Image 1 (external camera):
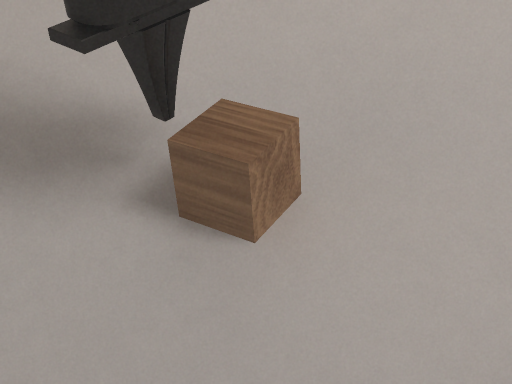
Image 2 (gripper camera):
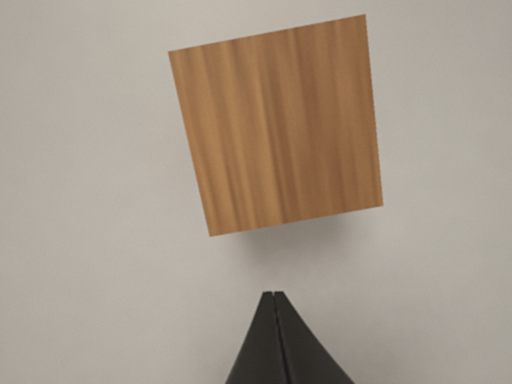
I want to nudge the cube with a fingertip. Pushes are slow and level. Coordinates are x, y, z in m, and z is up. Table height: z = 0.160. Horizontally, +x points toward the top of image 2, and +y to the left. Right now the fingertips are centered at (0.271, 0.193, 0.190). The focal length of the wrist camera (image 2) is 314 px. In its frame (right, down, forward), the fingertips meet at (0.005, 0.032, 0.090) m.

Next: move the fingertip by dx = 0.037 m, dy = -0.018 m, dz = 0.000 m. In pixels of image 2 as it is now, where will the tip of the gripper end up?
(344, 174)

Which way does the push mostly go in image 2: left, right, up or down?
up

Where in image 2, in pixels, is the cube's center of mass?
(274, 130)

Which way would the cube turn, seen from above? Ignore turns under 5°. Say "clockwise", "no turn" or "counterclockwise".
counterclockwise

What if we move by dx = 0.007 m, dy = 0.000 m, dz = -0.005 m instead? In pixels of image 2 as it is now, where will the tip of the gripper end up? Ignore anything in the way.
(271, 274)

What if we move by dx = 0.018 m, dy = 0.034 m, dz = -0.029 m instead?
(172, 214)

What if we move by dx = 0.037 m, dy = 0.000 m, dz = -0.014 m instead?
(270, 169)
